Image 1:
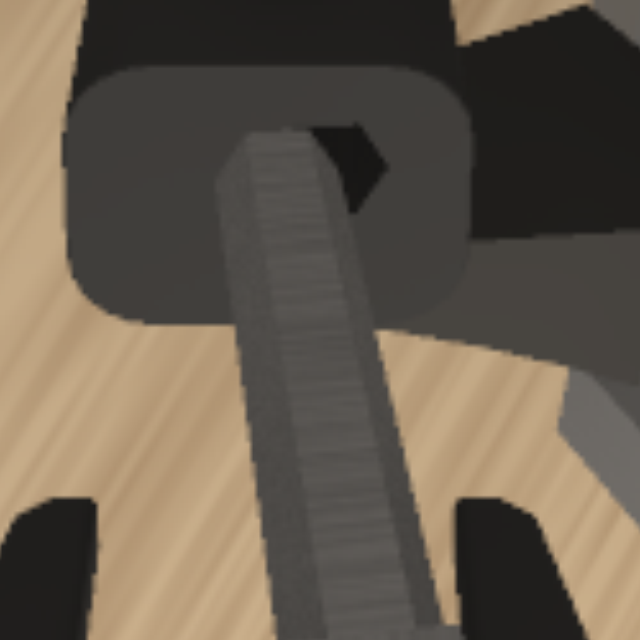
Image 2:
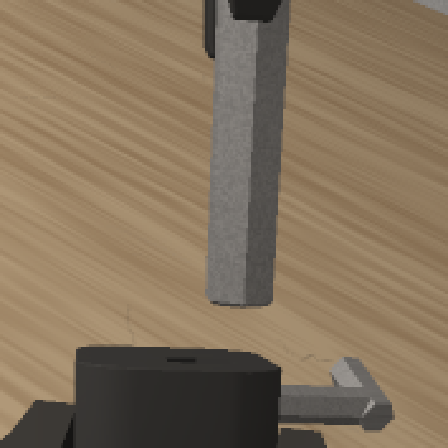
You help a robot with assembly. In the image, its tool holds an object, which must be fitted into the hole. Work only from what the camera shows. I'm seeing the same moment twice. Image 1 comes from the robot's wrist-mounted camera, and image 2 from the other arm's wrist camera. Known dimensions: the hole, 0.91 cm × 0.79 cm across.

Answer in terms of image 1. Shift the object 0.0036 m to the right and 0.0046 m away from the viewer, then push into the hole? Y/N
No. Tilt the object's tail end 7° to the left, pivoting on its tip. Then make that move, and push it straight in.
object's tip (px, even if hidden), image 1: (276, 171)
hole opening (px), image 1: (326, 167)
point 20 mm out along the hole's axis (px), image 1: (333, 369)
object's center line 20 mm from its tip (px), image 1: (316, 390)
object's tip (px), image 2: (238, 303)
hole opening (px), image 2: (200, 360)
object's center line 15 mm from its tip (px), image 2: (244, 168)
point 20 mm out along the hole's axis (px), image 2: (207, 178)
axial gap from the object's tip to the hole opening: 0.0065 m
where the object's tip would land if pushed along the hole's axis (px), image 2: (235, 359)
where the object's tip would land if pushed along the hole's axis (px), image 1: (276, 114)
